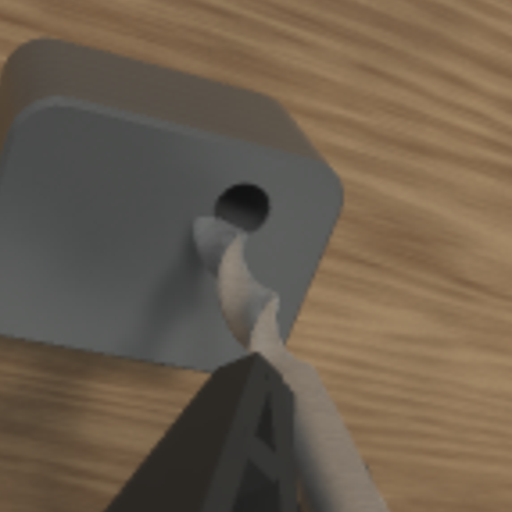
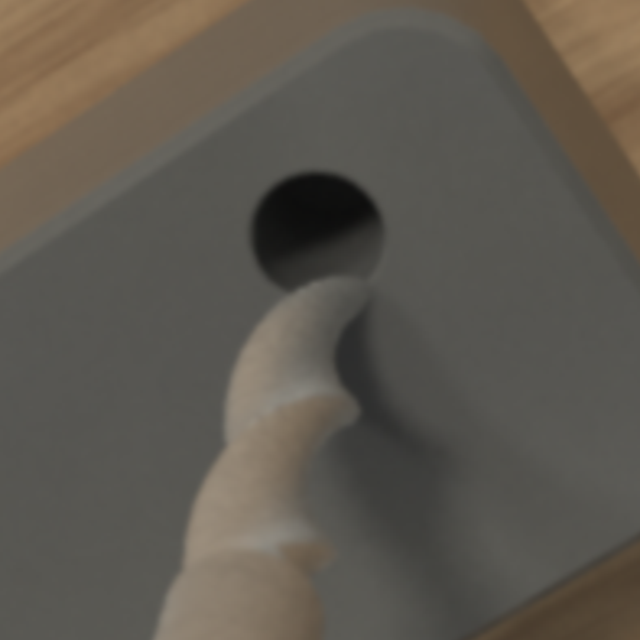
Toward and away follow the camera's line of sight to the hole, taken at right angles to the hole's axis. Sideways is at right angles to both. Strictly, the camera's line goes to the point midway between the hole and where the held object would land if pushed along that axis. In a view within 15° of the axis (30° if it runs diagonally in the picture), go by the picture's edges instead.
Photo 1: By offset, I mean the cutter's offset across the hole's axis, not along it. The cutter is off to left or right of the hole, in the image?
Left
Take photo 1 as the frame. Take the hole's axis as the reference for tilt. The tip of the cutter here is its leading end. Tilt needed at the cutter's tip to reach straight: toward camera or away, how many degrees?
Toward, 2°
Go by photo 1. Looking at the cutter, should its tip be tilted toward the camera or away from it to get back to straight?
toward
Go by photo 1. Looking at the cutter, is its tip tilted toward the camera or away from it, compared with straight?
away
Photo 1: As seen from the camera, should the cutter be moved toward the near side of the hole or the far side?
near
